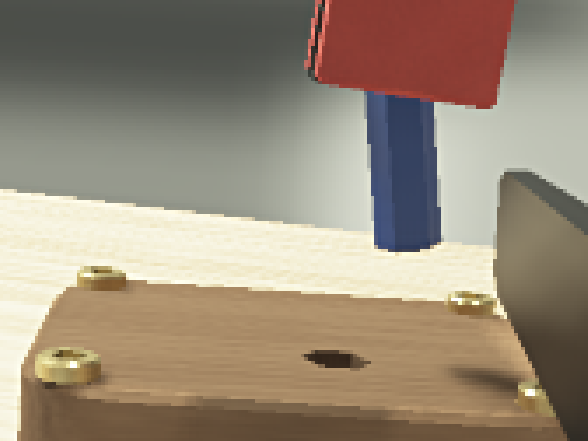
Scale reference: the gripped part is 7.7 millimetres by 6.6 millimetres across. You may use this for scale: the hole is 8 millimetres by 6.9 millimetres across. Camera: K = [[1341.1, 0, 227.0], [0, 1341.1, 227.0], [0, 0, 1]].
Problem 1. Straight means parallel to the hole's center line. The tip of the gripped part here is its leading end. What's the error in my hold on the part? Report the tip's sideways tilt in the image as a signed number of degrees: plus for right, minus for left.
9°
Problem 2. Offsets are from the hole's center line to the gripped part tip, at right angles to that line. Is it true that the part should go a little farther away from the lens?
No
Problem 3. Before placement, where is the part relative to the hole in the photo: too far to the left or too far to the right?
It's too far to the right.
